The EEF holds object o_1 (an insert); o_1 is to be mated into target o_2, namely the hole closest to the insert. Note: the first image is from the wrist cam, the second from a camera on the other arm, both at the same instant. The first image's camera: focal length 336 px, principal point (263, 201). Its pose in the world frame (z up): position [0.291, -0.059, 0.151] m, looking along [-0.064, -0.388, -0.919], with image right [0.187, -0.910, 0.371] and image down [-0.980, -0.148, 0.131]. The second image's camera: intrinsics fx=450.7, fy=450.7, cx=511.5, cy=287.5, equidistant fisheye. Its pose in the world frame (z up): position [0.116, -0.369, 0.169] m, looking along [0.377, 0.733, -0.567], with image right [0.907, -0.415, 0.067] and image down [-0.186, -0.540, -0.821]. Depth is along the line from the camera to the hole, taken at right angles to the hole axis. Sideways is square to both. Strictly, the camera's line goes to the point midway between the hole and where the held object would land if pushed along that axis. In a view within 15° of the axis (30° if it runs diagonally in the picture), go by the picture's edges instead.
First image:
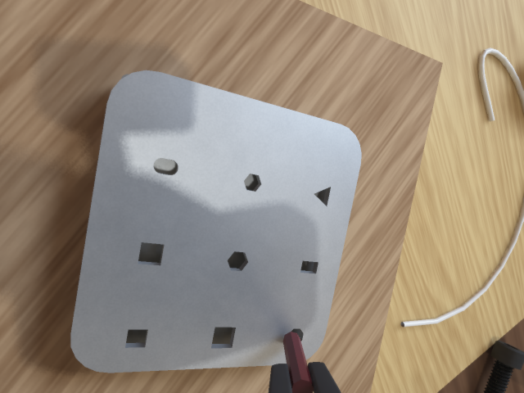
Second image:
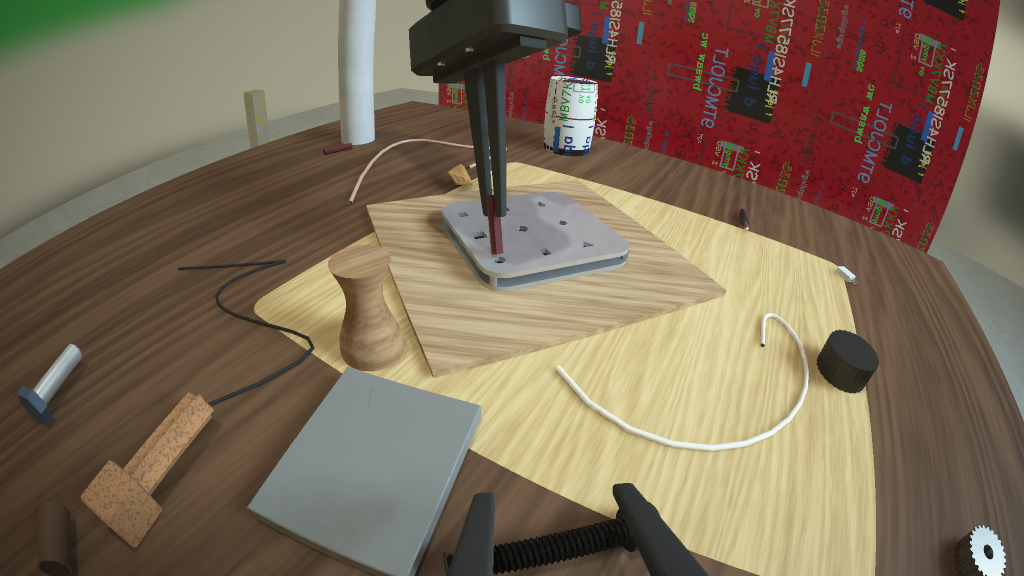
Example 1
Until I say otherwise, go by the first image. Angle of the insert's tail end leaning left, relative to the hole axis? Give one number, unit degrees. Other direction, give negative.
+13
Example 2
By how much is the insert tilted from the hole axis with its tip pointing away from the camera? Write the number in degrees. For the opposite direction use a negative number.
+17
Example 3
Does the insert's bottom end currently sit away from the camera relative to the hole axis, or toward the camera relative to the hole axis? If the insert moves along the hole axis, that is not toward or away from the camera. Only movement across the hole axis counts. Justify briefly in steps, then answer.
The first image: tip at (291, 340), hole at (295, 337)
The second image: tip at (497, 253), hole at (499, 259)
Let g be the gap along the axis, d the offset away from the first image's camera, and s the offset to the right in the first image
s ≈ -2.2 mm
In the first image it looks -0.3 mm out along the axis: 0.64 g + 0.77 d + 0.01 s = -0.3
In the second image it looks 4.2 mm out along the axis: 0.86 g - 0.5 d - 0.14 s = 4.2
Solving: g = 2.9 mm, d = -2.8 mm
=> toward
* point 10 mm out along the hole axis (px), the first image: (305, 348)
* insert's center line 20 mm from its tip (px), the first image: (296, 363)
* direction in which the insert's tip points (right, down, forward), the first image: [-0.02, -0.05, 1.00]
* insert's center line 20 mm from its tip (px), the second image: (494, 222)
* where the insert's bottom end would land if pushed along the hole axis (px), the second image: (497, 257)
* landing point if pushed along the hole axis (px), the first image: (288, 336)
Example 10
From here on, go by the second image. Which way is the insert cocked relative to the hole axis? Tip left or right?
right
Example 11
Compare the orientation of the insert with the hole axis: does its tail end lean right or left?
left
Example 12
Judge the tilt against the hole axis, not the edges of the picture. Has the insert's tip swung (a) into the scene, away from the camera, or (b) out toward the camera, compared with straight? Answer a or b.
b
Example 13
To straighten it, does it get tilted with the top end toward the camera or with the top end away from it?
Top toward
